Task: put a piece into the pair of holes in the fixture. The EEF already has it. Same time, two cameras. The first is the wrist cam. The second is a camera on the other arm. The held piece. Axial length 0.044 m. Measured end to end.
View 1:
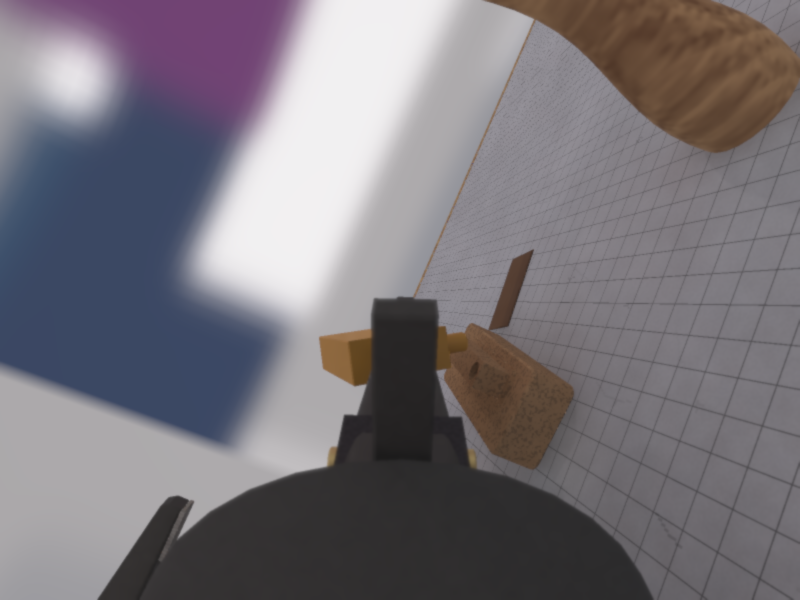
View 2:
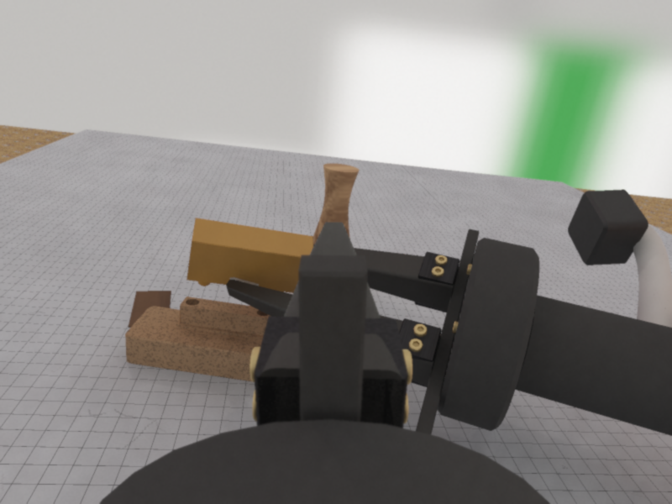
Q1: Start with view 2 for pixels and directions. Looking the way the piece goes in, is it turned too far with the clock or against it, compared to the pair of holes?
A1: Against it
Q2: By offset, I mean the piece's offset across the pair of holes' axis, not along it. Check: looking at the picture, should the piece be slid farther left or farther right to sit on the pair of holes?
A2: Farther left
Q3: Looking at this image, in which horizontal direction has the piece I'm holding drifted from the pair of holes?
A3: To the right.
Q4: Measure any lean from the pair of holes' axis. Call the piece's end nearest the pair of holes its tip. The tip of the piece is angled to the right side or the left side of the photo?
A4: It is angled to the left side.
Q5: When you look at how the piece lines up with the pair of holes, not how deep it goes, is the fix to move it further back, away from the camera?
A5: No
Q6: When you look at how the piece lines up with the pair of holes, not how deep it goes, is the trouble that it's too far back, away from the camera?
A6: Yes
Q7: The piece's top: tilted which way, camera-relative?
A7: Toward the camera.
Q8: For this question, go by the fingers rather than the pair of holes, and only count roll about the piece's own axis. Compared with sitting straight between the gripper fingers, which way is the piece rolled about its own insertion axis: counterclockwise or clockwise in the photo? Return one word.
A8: counterclockwise
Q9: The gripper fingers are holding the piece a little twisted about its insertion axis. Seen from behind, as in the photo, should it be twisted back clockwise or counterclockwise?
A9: Clockwise
